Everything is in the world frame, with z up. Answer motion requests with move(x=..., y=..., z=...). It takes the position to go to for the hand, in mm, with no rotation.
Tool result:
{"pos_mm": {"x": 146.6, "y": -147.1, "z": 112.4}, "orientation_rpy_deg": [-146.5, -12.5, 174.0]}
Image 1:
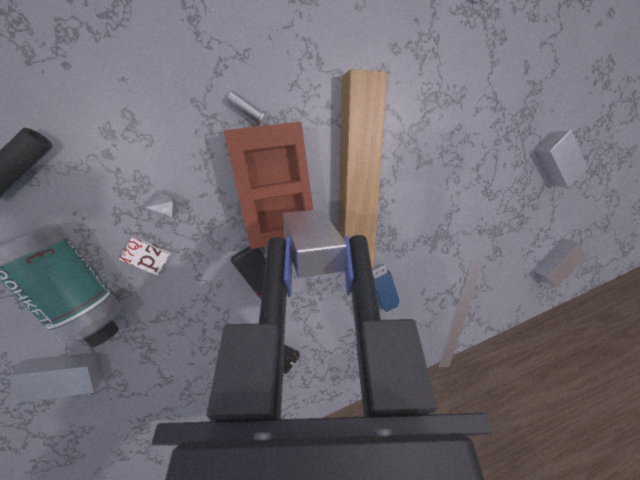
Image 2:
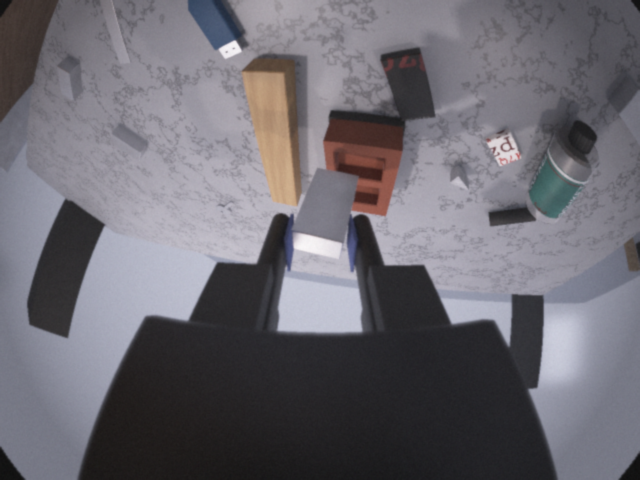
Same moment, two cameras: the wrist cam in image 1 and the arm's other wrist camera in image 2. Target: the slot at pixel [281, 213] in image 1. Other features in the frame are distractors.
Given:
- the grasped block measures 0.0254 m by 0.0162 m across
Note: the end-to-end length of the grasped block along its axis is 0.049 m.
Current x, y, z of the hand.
{"x": 146.6, "y": -147.1, "z": 112.4}

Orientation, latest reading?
[-146.5, -12.5, 174.0]

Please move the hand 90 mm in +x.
move(x=236.6, y=-147.1, z=112.4)
